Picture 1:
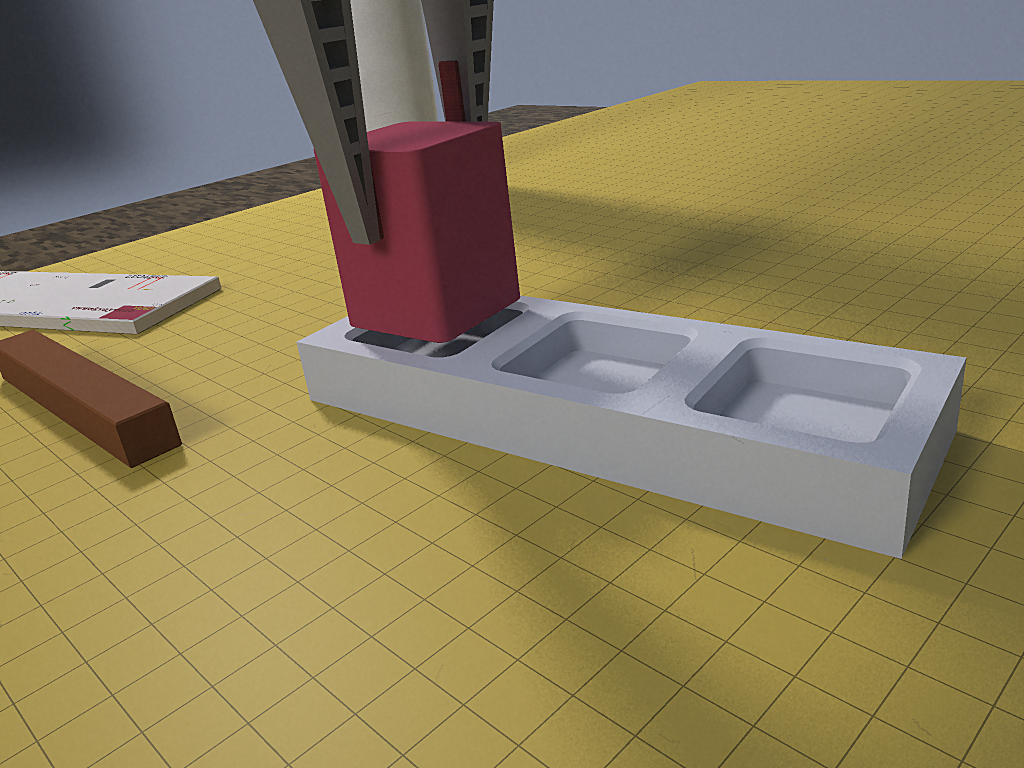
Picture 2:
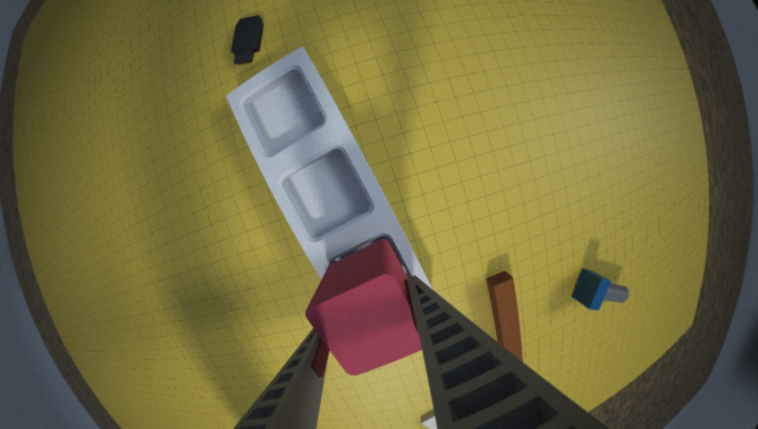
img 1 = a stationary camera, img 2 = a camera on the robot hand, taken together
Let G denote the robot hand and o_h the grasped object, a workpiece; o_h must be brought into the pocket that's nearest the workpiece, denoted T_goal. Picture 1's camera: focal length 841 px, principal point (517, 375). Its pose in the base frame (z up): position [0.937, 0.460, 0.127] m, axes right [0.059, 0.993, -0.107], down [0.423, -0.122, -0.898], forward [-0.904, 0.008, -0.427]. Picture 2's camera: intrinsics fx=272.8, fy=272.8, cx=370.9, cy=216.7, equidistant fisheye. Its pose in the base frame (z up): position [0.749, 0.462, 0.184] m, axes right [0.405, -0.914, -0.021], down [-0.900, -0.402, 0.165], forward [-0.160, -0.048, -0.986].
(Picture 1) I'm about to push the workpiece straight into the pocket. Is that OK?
Yes. It's lined up and straight, so push it straight in.

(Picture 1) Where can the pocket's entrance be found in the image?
(437, 320)

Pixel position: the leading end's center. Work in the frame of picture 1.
(436, 310)

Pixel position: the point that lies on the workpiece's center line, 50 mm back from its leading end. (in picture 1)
(410, 147)

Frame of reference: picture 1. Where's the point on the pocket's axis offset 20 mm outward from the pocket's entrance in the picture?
(428, 259)

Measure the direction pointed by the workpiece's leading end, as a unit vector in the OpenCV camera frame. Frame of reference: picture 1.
[0.11, 0.90, 0.43]

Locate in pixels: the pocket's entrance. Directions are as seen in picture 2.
(371, 278)

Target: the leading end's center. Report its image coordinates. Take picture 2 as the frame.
(371, 280)

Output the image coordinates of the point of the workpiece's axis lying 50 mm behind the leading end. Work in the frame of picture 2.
(368, 326)

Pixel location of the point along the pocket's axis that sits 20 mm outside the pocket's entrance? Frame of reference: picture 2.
(370, 293)

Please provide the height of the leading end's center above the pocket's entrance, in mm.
3.3 mm

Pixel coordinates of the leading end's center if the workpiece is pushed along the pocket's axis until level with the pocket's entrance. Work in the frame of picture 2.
(371, 278)

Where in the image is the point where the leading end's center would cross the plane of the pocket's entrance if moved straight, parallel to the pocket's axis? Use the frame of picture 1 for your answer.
(437, 320)

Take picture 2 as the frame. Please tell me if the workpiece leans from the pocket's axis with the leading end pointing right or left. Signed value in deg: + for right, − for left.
0
